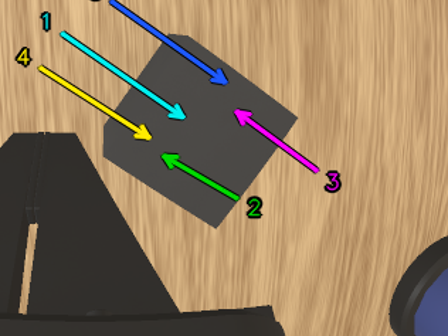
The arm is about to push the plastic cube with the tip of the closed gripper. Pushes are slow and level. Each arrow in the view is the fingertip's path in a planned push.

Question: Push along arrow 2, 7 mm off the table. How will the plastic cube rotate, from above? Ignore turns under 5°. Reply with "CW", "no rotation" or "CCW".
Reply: CW
